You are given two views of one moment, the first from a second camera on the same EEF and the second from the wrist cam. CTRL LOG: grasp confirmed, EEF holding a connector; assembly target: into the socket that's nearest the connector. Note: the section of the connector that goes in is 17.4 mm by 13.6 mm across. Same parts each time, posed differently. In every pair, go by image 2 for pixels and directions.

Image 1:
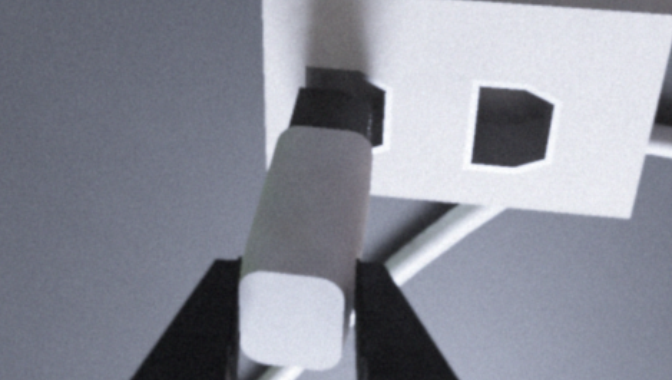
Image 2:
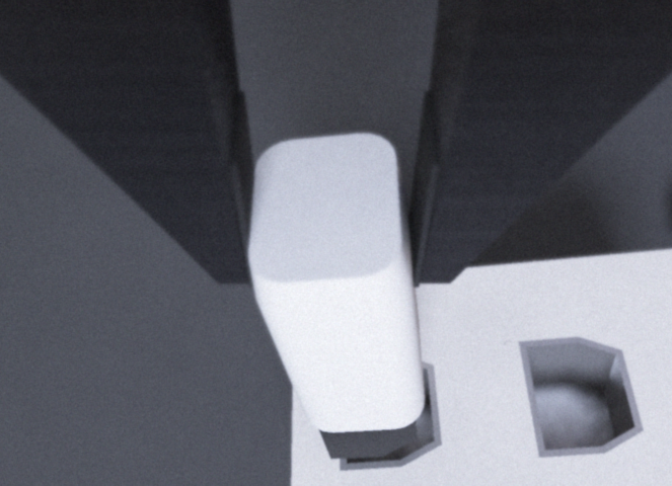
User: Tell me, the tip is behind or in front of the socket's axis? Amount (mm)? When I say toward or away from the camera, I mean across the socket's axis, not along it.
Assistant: 0.6 mm in front
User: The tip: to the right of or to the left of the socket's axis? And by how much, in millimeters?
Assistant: 2.2 mm left
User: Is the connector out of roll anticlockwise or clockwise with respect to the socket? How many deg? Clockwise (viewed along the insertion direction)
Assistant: 1.0 degrees clockwise
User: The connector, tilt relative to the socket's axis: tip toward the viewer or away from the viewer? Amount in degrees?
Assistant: 0.0 degrees
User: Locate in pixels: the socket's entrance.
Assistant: (387, 407)
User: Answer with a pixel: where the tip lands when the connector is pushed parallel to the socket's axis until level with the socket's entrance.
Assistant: (375, 413)
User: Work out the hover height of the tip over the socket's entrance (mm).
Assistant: 3.5

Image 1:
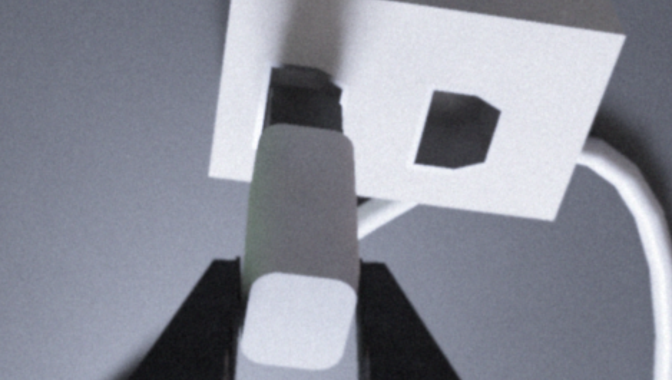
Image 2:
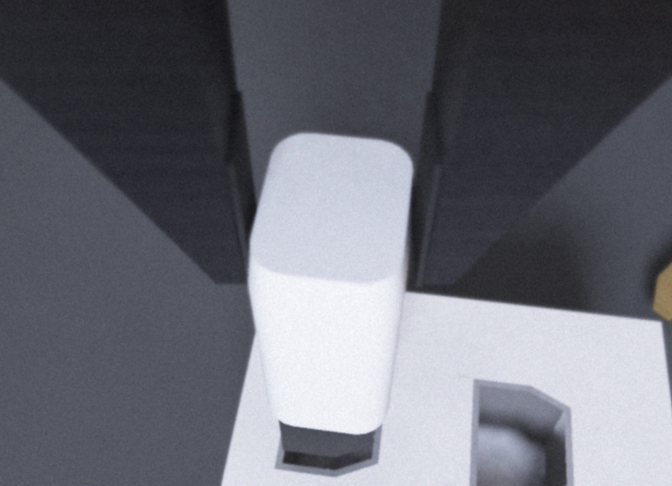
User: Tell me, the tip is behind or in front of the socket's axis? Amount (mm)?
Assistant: 0.0 mm
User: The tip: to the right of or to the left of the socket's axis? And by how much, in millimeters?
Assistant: 0.1 mm right
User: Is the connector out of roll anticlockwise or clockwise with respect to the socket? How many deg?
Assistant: 0.0 degrees
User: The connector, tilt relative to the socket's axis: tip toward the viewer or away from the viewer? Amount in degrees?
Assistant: 0.0 degrees
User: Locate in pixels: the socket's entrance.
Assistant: (333, 416)
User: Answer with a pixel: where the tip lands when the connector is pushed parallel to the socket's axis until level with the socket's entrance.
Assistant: (334, 416)
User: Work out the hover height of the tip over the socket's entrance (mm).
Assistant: 4.9

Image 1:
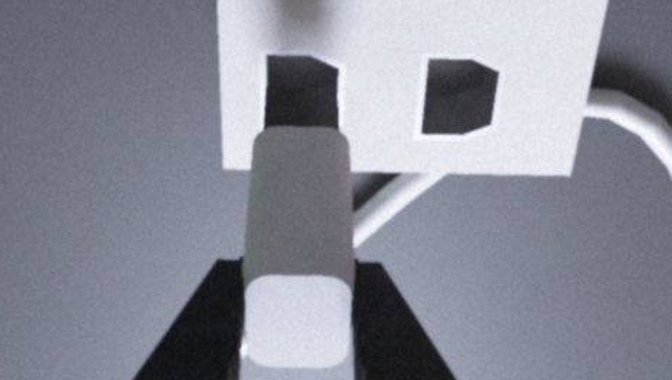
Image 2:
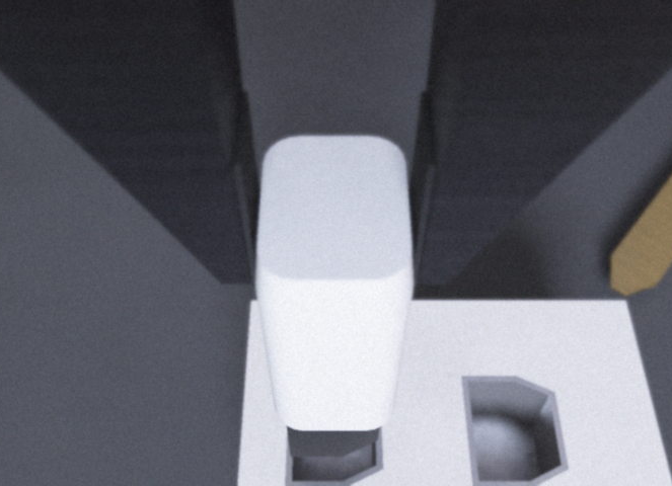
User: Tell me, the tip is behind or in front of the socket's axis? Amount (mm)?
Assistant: 0.0 mm
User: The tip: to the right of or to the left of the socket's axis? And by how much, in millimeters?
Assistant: 0.0 mm
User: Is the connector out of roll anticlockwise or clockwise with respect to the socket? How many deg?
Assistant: 0.0 degrees
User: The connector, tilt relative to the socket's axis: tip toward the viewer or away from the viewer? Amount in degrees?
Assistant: 0.0 degrees
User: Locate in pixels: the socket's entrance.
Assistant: (334, 429)
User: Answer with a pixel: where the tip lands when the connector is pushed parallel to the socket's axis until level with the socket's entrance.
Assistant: (334, 429)
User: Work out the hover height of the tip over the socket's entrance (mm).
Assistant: 10.5

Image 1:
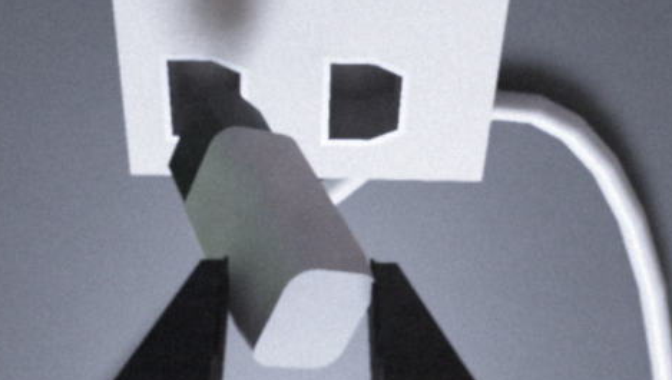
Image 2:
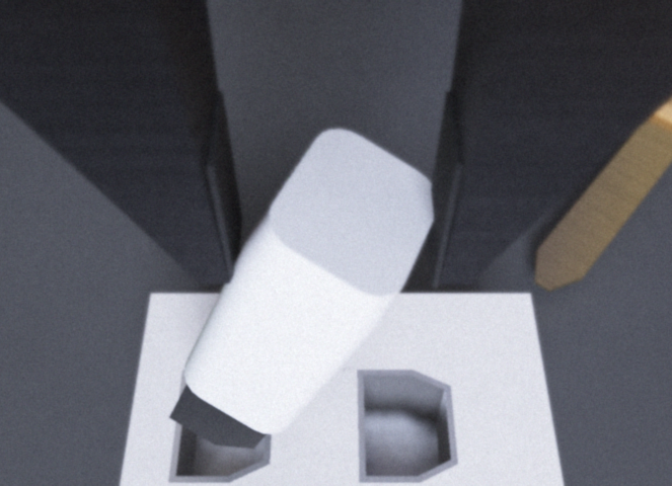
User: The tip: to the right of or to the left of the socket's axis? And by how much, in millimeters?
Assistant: 2.7 mm right
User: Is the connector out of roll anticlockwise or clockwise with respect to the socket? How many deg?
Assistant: 23.6 degrees clockwise
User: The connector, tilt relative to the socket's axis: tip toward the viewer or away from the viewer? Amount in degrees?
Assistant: 7.4 degrees away
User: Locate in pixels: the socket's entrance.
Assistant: (223, 423)
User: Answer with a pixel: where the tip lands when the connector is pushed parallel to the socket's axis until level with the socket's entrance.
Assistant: (240, 422)
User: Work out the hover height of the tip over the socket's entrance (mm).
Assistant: 10.9

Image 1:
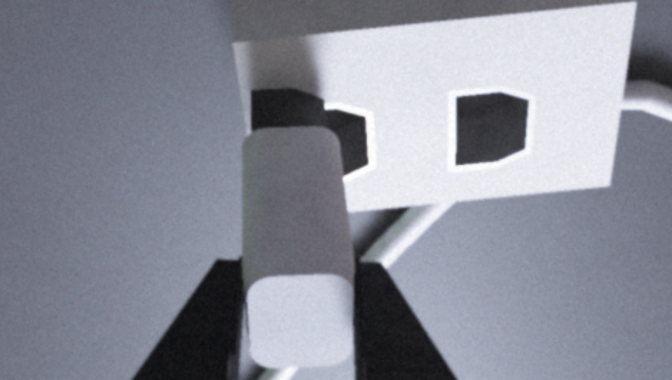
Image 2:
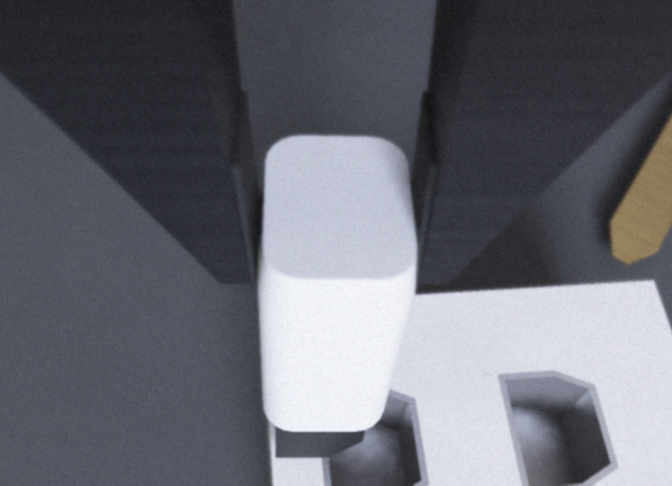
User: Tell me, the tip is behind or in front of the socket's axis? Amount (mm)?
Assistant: 3.5 mm behind
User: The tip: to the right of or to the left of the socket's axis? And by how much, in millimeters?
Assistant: 9.6 mm left
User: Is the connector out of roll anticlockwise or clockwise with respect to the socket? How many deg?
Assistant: 4.6 degrees clockwise
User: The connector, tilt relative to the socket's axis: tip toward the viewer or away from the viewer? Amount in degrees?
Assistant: 4.4 degrees toward
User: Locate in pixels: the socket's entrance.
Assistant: (371, 444)
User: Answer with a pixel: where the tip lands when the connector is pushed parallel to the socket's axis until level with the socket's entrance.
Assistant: (318, 408)
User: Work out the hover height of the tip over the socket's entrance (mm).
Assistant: 1.3
